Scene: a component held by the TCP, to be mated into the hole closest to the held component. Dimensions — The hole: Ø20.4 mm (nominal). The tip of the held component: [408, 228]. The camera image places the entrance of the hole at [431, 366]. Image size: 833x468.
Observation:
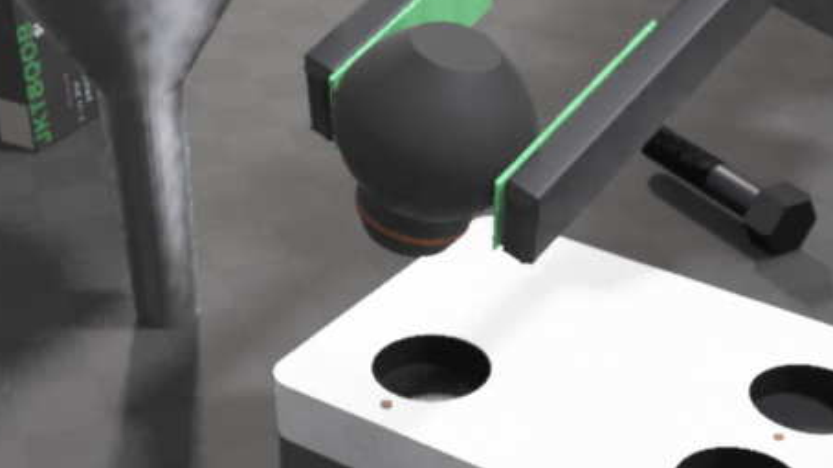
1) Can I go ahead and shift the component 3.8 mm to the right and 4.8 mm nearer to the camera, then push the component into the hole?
No. That move goes the wrong way. Tilt the component's rear end 12° to the left and 7° further from the camera, pivoting on its leading end. Move the component 3.8 mm to the right and 4.8 mm further from the camera. Then guide it straight in.
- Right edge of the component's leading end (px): [453, 236]
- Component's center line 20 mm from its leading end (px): [437, 116]
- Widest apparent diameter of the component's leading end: 92 px
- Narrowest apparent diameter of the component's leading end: 54 px
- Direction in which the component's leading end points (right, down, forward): [-0.24, 0.68, 0.69]
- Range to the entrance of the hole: 24.4 cm
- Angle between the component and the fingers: 69°
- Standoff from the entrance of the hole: 28.7 mm
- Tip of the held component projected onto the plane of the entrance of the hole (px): [408, 383]
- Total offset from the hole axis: 6.1 mm
